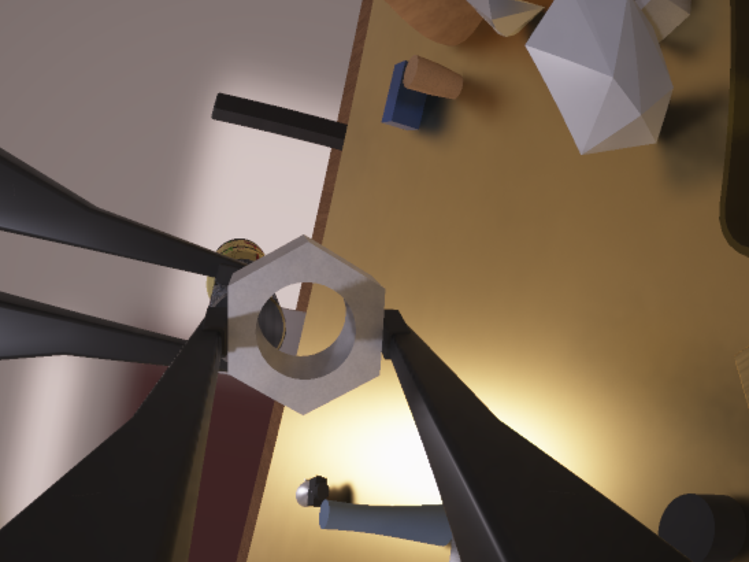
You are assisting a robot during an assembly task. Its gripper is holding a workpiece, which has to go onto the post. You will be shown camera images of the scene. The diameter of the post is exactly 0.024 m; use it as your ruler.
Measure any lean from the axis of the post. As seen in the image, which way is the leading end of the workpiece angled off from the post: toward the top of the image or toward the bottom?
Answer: top
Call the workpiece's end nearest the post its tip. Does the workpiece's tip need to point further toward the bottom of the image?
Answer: Yes
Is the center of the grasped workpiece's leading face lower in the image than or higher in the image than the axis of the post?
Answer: higher
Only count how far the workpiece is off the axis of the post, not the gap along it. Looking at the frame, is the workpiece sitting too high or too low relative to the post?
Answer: Too high
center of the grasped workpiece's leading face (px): (301, 313)
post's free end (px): (245, 328)
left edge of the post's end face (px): (207, 328)
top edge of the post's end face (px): (245, 290)
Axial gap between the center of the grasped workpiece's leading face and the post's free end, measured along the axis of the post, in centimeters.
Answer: Unclear from nearly end-on: roughly 0.00 to 1.60 cm. A side view would settle it.
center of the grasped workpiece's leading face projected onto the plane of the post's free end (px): (299, 310)
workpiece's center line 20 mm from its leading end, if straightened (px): (310, 328)
